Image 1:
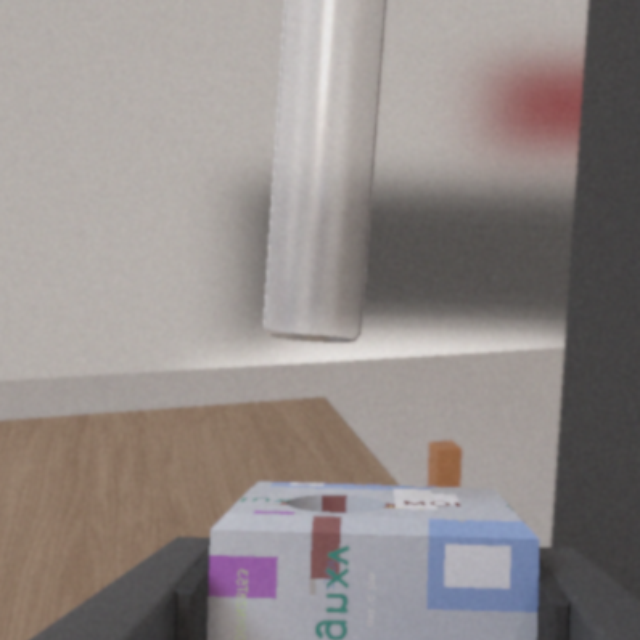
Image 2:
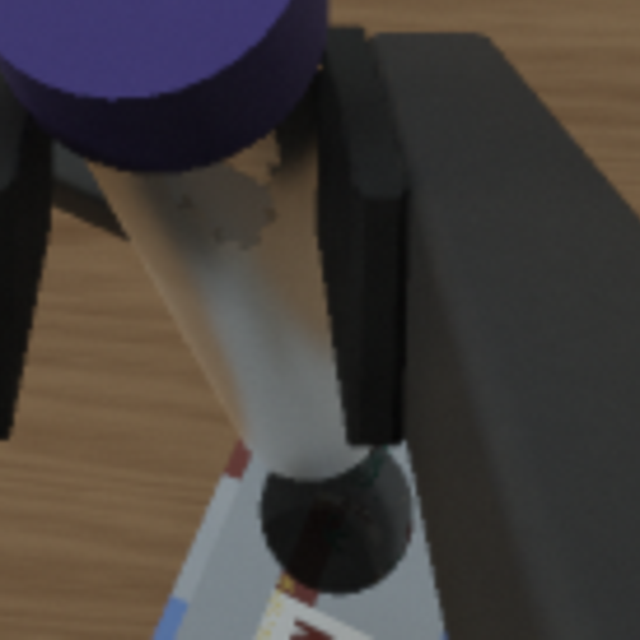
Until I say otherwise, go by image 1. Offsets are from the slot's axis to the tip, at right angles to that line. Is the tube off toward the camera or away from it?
toward
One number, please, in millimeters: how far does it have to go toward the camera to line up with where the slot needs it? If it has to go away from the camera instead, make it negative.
-5.3 mm
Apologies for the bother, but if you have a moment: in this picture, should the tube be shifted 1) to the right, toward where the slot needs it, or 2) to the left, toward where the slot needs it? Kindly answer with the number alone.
1
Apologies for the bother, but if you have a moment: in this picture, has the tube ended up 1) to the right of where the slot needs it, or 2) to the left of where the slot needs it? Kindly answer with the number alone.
2
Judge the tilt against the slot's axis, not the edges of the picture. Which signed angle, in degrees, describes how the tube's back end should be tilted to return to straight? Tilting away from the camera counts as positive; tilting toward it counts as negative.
+6.6°
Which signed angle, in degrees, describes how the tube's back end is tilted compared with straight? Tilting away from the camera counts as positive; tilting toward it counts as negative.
-6.6°
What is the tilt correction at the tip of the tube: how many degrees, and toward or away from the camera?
6.6° toward the camera
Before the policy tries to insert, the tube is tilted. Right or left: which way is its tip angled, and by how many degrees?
Left, 2.4 degrees
